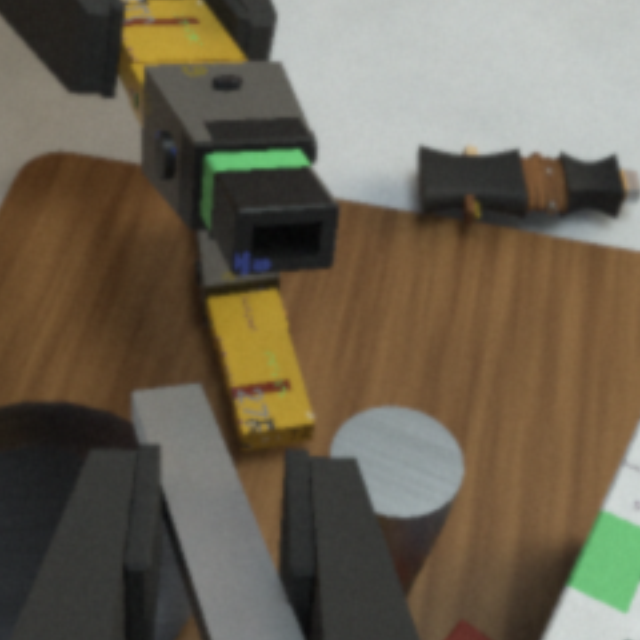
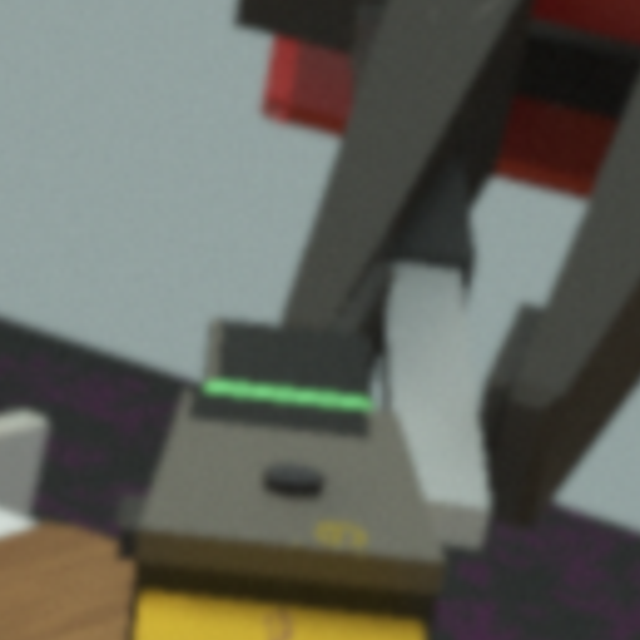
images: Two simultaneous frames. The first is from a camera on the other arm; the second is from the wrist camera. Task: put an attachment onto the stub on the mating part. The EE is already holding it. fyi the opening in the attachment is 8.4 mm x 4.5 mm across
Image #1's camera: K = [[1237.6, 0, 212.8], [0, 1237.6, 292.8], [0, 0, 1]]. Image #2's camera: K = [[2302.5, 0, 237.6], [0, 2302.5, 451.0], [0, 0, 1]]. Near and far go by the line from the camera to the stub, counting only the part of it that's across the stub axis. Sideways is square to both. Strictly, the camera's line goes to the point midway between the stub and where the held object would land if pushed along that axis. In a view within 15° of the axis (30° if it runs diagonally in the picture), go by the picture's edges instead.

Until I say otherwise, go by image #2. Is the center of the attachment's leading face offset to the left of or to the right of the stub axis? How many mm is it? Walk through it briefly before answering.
Leading end at (284, 373), stub at (438, 522)
Gap along the axis ≈ 6.9 mm
Pushed straight on, it lands at (285, 333)
Its miss has a component of 146.3 px to the left
Scale that way ≈ 12.01 px/mm
Offset = 146.3 / 12.01 = 12.2 mm
=> 12.2 mm left
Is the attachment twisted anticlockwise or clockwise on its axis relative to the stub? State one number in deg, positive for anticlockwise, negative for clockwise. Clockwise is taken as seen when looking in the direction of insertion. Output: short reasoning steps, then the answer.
Across its leading end, its midline runs from (204, 364) to (364, 382)
Matched to the stub, that would run from (205, 362) to (363, 385)
So it's rolled about 2° anticlockwise
=> 2
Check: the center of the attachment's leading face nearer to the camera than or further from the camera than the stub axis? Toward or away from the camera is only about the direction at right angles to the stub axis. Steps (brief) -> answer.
Image #2: leading end at (284, 373), stub at (438, 522)
Image #1: leading end at (286, 240), stub at (166, 401)
Let g be the gap along the axis, d the offset away from image #2's camera, and s the offset to the right in image #2
s ≈ -12.2 mm
In image #2 it looks -12.7 mm out along the axis: 0.53 g + 0.85 d + 0.05 s = -12.7
In image #1 it looks 12.8 mm out along the axis: 0.61 g - 0.7 d + 0.37 s = 12.8
Solving: g = 7.0 mm, d = -18.6 mm
=> nearer
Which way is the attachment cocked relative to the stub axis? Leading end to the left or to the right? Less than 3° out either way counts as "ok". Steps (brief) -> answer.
Leading end at (284, 373)
30 mm back along its center line: (278, 583)
If it were straight, that would be at (278, 583)
The difference has a component of 0.0 px to the right
At about 14.77 px/mm, that's 0.0 / 14.77 = 0.0 mm
Its back end leans asin(0.0 / 30) = 0° that way
=> ok
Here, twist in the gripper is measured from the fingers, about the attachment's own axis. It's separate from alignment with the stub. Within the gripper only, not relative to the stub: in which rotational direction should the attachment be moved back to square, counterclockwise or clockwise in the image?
Counterclockwise
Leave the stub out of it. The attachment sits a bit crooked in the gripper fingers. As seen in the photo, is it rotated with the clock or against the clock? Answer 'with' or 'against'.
with
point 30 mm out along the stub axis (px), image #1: (120, 274)
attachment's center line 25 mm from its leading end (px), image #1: (232, 152)
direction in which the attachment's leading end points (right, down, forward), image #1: [0.24, 0.50, -0.83]
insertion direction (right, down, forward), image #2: [0.03, -0.50, 0.86]
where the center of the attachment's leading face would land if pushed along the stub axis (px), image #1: (304, 270)
